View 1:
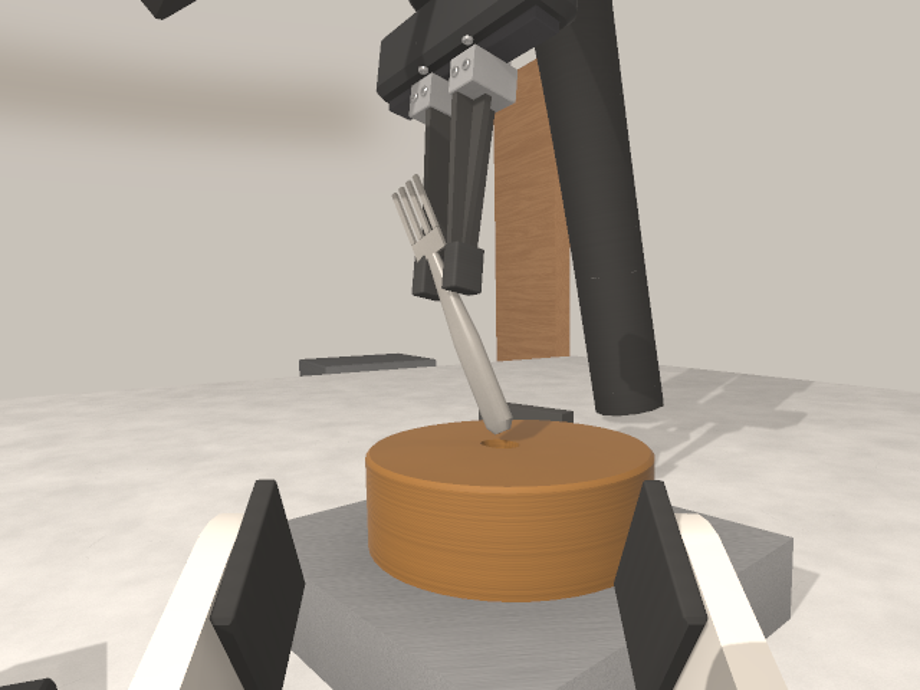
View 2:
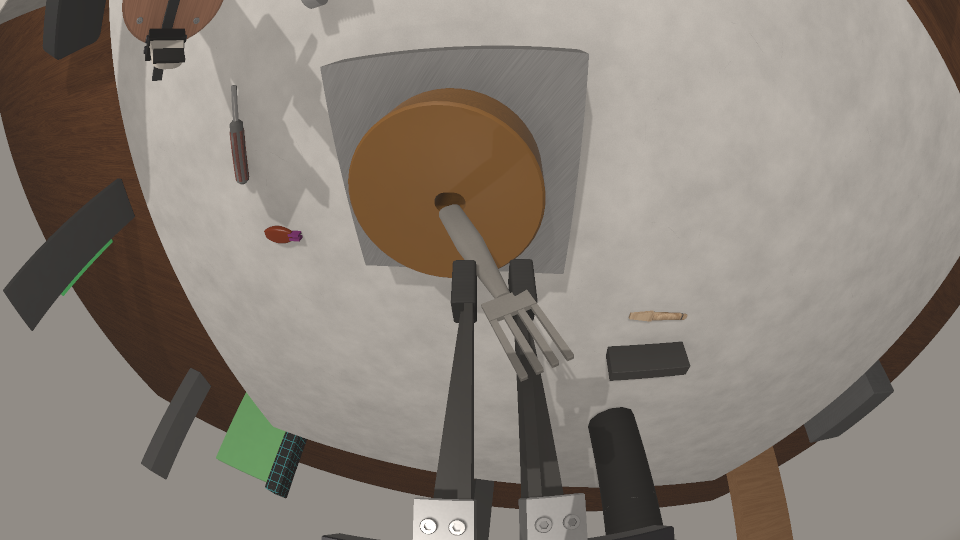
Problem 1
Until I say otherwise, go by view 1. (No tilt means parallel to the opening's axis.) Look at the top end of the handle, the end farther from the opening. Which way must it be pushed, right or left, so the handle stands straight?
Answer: Right
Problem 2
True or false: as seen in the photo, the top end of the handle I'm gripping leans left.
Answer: True
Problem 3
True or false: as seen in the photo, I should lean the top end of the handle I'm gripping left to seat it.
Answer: False
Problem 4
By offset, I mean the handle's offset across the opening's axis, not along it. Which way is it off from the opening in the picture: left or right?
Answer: Right
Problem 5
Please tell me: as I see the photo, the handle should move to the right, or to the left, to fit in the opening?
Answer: To the left
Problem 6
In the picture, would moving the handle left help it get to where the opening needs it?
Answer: Yes
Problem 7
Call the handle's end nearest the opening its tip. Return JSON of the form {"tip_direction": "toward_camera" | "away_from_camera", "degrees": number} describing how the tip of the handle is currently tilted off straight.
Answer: {"tip_direction": "toward_camera", "degrees": 14}
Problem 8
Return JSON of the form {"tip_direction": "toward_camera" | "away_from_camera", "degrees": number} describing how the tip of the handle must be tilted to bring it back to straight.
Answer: {"tip_direction": "away_from_camera", "degrees": 14}
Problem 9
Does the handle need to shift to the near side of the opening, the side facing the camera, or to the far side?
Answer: near
